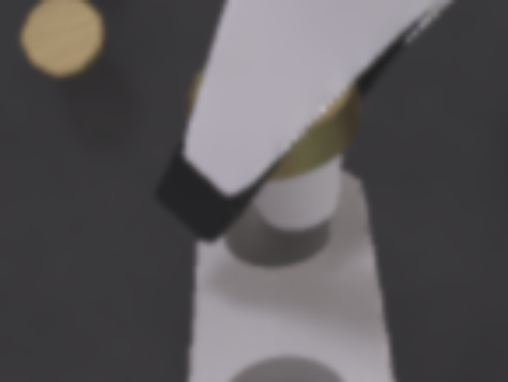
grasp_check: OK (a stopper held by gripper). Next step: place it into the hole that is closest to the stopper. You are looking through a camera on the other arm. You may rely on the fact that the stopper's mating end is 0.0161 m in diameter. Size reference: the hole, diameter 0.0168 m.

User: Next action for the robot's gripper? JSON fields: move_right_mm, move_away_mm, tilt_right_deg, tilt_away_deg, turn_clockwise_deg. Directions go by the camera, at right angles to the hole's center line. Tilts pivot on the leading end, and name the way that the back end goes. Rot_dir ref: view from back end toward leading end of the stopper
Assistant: {"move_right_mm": -3.7, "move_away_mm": -1.0, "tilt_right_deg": 6, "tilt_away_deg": 7, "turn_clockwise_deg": 0}

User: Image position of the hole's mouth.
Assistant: [277, 230]

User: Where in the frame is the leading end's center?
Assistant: [299, 199]

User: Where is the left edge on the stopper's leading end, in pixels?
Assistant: [259, 207]

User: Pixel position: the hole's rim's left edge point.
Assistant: [223, 236]

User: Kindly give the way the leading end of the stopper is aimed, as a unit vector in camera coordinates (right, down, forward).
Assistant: [0.18, 0.55, 0.82]

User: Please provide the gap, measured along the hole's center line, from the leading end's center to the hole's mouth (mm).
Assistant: 5 mm

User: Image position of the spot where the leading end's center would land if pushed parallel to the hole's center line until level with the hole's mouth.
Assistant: [301, 223]

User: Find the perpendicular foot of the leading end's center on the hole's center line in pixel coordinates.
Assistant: [274, 206]
